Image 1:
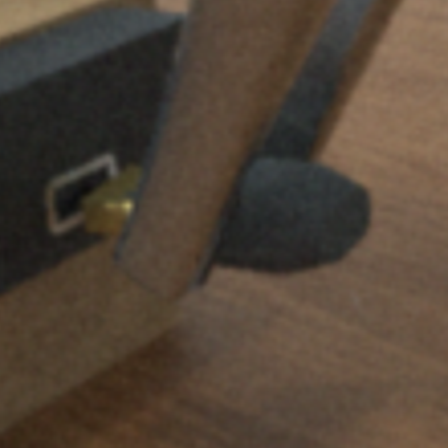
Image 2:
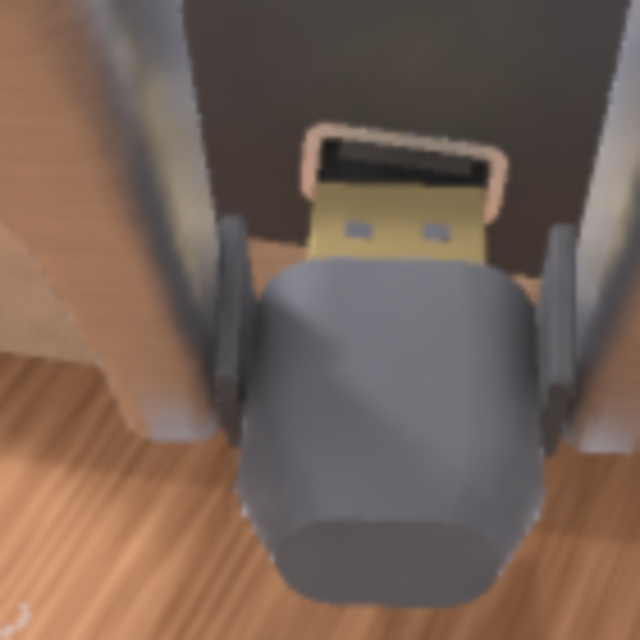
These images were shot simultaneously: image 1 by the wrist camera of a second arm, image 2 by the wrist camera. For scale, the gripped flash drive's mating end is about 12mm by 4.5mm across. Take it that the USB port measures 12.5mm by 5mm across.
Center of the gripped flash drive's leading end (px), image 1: (107, 198)
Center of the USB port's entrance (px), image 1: (82, 193)
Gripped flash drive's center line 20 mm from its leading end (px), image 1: (240, 212)
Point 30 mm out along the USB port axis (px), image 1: (276, 225)
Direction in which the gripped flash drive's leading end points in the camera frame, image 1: [-0.81, -0.09, 0.58]
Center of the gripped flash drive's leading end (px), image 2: (398, 209)
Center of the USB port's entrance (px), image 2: (403, 175)
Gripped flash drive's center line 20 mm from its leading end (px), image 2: (393, 394)
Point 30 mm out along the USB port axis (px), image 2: (367, 462)
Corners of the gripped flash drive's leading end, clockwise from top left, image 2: (313, 181), (484, 186), (481, 237), (314, 232)
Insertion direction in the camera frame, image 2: [0.07, -0.68, 0.73]
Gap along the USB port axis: 0.0041 m
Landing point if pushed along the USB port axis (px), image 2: (402, 175)
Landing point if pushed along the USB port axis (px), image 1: (82, 193)

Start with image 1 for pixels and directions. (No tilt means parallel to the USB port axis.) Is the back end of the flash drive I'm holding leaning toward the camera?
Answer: No.

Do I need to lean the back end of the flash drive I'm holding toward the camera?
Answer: Yes.

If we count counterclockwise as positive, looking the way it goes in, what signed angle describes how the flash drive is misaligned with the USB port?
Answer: 5°

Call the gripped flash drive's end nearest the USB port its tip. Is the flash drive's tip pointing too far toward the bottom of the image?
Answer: Yes
